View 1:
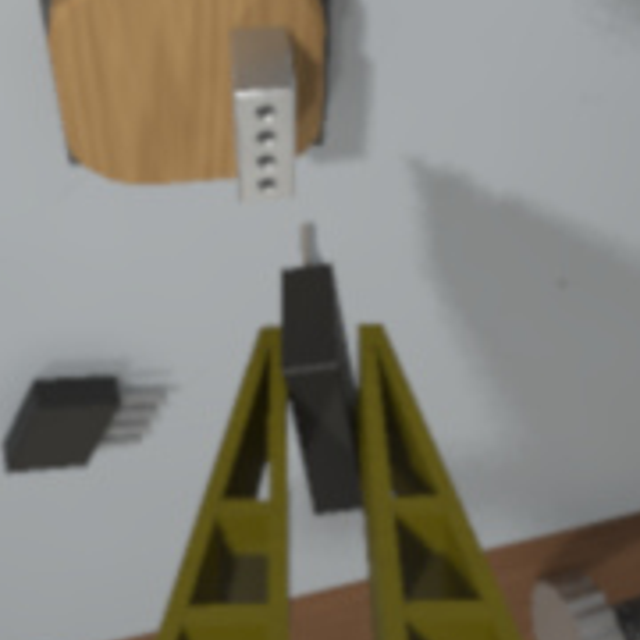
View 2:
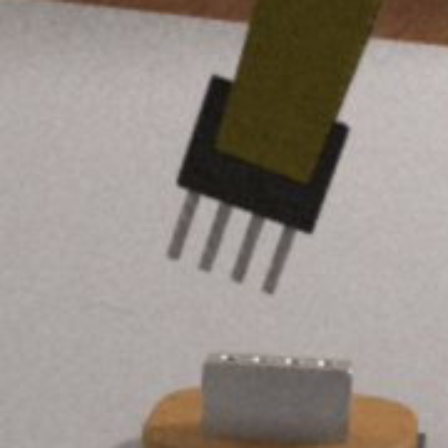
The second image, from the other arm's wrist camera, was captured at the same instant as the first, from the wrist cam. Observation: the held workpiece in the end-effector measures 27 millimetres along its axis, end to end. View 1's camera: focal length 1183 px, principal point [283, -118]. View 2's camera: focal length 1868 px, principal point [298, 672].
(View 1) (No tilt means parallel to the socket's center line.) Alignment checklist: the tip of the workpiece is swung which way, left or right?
right

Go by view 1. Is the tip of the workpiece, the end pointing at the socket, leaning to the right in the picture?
Yes

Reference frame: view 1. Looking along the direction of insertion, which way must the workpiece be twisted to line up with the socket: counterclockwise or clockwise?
clockwise

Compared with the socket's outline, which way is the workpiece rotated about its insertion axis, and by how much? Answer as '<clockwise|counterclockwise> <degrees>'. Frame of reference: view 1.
counterclockwise 9

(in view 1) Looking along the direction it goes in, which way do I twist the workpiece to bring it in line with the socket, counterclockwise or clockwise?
Twist it 9° clockwise.

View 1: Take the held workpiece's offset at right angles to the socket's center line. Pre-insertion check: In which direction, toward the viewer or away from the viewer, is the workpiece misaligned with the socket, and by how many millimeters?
Away from the viewer, 9.3 mm

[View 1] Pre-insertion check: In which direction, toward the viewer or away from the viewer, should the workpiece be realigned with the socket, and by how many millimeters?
Toward the viewer, 9.3 mm

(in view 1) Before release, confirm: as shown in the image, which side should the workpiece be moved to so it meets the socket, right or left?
Left

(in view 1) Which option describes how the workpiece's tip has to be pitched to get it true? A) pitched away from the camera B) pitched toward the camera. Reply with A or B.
B

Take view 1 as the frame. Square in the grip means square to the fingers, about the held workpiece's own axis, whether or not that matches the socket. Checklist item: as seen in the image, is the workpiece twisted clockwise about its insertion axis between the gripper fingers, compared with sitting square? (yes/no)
No
